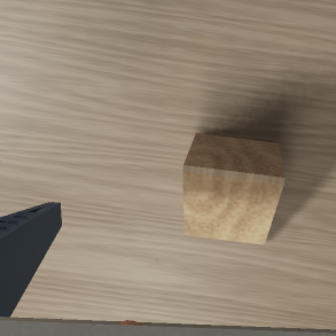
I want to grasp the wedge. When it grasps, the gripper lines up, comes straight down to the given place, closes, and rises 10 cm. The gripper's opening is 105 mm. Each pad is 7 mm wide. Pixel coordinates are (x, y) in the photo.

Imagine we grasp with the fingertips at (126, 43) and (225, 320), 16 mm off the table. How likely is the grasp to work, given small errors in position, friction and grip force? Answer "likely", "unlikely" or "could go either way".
unlikely
